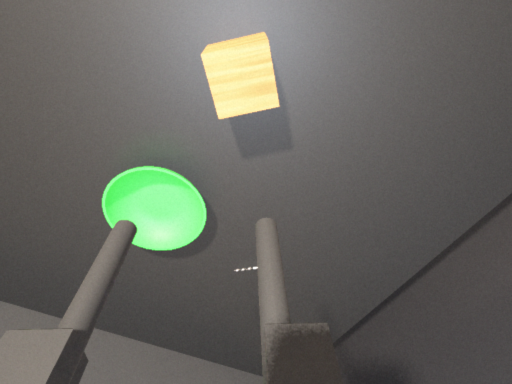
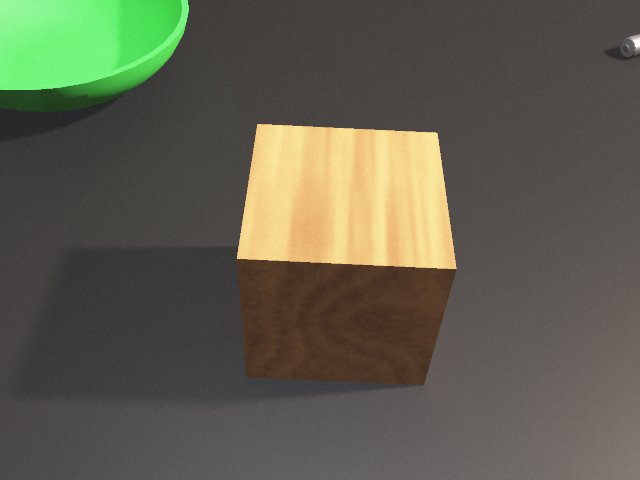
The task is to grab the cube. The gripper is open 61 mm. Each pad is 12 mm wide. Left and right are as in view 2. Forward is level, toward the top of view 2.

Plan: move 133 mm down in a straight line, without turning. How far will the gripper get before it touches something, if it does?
All the way
